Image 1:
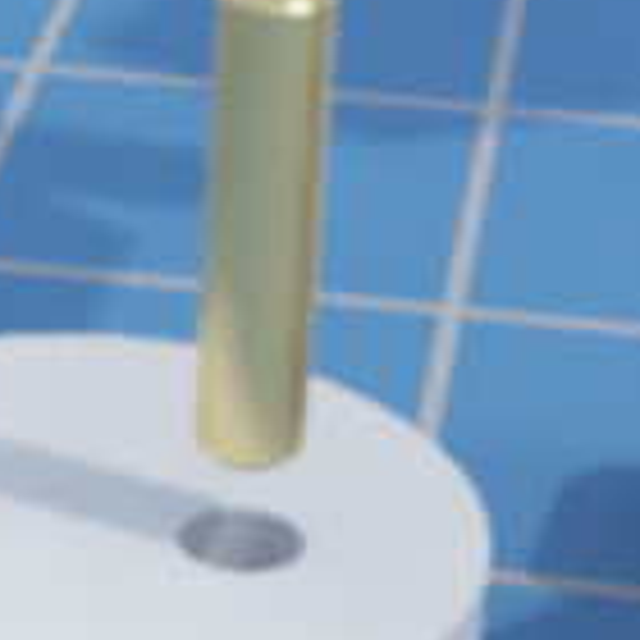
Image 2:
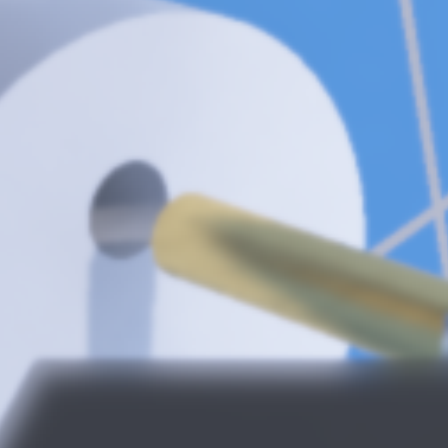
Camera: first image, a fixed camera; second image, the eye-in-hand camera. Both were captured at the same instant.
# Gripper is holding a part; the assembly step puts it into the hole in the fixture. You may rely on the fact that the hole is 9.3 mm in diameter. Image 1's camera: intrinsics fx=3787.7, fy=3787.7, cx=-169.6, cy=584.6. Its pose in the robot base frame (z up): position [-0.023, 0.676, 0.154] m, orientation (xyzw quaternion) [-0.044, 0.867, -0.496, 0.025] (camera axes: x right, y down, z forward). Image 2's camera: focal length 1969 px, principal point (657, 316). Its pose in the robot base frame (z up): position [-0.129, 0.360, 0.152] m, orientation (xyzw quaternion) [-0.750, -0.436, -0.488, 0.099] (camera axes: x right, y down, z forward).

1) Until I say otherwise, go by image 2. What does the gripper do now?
It's lined up and straight, so push it straight in.
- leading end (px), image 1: (248, 449)
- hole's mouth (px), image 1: (241, 540)
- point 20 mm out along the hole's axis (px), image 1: (257, 285)
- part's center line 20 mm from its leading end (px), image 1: (265, 188)
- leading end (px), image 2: (179, 232)
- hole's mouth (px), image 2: (129, 210)
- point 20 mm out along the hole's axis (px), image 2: (290, 269)
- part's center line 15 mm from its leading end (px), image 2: (303, 277)
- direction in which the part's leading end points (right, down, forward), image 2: [-0.82, -0.28, 0.50]
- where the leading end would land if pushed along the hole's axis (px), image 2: (125, 212)
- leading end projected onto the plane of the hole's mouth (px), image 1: (243, 536)
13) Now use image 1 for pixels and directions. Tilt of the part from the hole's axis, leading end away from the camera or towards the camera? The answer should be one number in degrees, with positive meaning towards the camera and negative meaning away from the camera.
0
